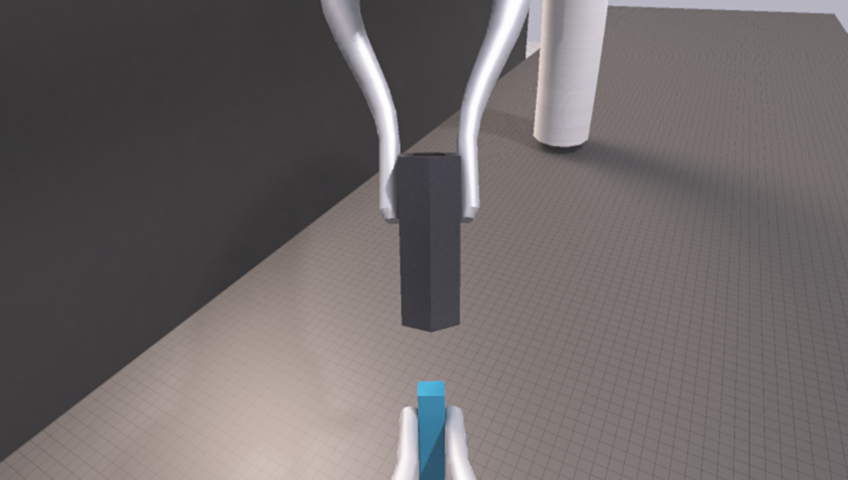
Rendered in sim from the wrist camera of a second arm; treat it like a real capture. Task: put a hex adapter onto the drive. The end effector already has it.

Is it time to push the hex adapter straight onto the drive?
Yes. It's lined up and straight, so slide it straight on.
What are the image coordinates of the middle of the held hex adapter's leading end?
(430, 318)
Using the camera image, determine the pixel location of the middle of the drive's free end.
(431, 388)
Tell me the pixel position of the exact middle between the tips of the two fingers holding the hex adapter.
(429, 220)
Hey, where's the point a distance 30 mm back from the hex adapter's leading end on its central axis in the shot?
(429, 187)
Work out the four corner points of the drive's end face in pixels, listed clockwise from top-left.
(417, 381), (443, 381), (445, 395), (417, 396)
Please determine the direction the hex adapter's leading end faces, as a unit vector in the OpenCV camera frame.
[0.01, 0.97, 0.24]
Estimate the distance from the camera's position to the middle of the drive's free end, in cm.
12.0 cm
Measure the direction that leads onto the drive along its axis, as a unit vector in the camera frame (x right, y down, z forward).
[0.01, 0.97, 0.24]
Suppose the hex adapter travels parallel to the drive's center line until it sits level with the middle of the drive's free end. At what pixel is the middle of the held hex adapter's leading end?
(431, 388)
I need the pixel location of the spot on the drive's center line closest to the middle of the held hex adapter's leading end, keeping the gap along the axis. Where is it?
(430, 318)
